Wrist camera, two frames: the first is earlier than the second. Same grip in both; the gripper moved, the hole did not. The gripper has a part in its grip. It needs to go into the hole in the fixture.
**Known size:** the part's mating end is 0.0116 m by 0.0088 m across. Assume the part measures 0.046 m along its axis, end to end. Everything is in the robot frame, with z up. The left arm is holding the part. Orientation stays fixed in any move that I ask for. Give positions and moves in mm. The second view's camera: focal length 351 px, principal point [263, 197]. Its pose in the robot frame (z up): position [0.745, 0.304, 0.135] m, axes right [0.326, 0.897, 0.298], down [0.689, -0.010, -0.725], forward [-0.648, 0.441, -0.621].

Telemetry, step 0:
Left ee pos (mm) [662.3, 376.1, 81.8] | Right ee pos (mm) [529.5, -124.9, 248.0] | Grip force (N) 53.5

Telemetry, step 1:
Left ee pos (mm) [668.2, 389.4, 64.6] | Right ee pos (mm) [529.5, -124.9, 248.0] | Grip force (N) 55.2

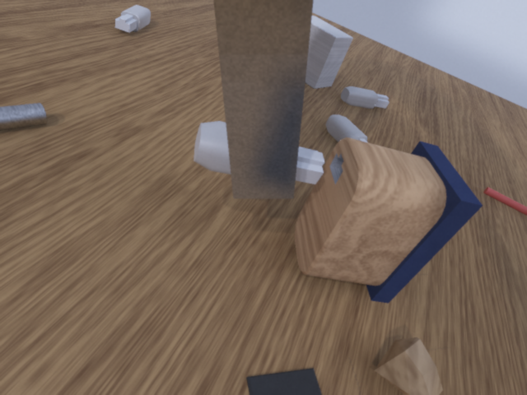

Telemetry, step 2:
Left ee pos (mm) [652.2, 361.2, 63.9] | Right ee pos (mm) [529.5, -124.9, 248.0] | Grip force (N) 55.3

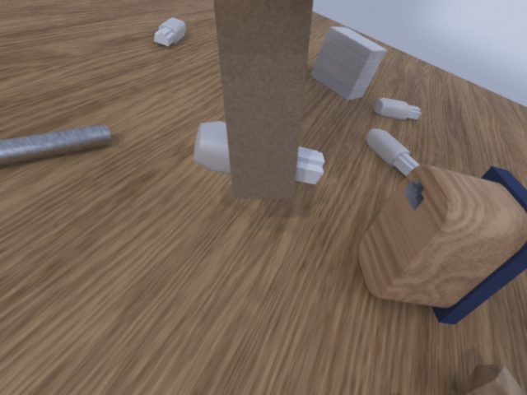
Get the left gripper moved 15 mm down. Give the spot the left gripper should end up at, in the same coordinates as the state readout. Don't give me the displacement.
[652.2, 361.2, 48.9]
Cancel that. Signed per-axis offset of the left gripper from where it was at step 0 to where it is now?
[-10.1, -14.9, -17.9]
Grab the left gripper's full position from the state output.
[652.2, 361.2, 63.9]
